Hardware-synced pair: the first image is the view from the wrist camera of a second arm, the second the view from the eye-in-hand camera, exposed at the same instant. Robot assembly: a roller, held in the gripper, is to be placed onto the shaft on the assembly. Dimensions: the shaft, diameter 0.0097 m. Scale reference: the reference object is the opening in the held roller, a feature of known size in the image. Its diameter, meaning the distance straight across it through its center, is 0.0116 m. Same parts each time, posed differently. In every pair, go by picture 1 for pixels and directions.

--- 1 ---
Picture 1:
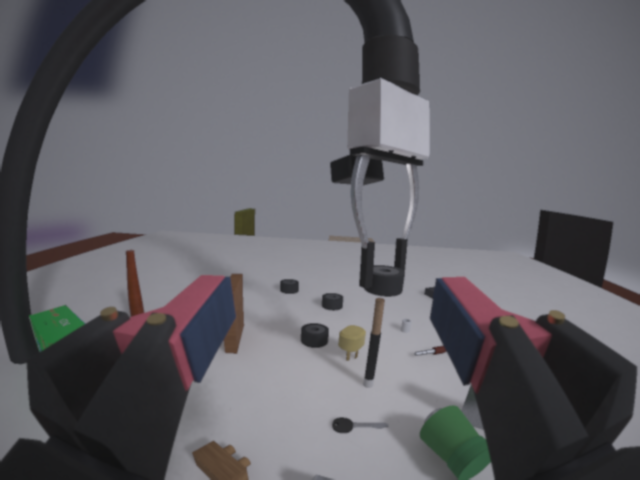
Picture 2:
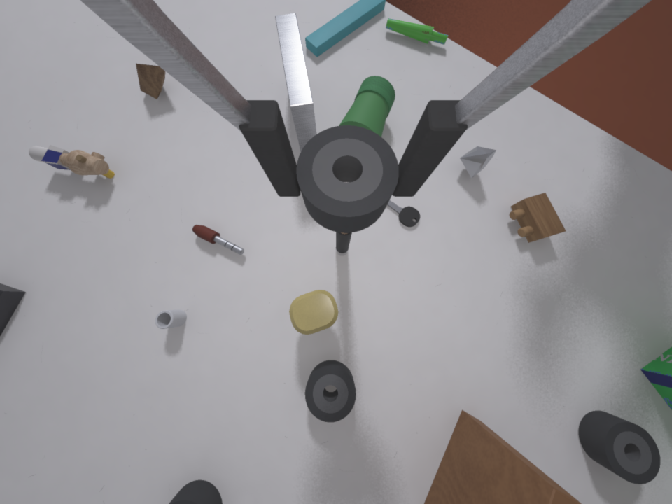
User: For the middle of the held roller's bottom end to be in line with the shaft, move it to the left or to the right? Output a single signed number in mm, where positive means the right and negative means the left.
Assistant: -1.5
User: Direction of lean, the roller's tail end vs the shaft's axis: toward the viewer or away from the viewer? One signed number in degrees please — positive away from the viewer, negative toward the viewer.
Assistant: -1
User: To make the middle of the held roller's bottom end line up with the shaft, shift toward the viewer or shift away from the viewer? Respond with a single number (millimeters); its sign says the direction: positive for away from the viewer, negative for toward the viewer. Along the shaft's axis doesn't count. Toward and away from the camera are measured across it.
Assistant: -0.5

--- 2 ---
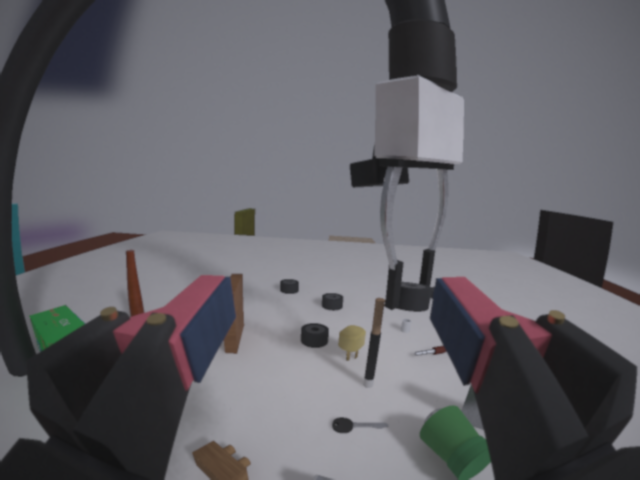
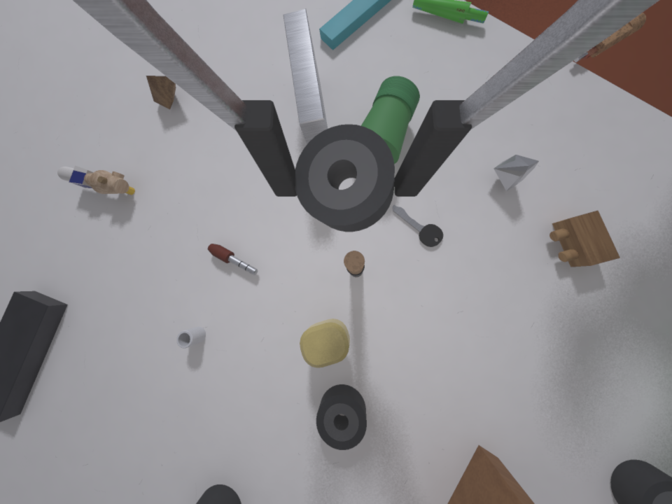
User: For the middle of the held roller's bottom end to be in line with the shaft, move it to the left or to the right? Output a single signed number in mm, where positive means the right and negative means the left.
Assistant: -27.4
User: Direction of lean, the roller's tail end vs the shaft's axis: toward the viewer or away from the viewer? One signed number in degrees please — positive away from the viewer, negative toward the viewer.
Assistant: 9
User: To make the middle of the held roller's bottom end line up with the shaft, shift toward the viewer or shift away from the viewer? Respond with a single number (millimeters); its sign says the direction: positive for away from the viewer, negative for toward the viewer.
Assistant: 18.1
